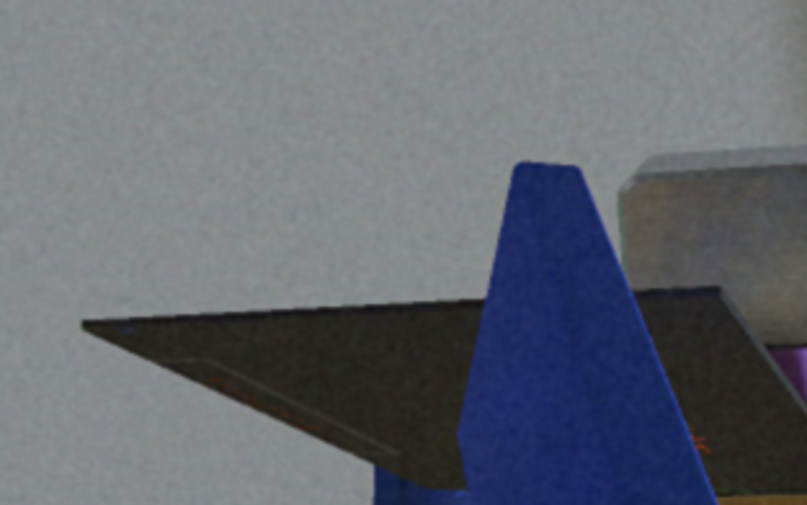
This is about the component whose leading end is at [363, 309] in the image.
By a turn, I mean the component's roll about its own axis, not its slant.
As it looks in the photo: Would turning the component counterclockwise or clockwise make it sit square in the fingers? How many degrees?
counterclockwise, 3°
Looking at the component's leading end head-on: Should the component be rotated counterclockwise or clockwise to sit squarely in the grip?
counterclockwise
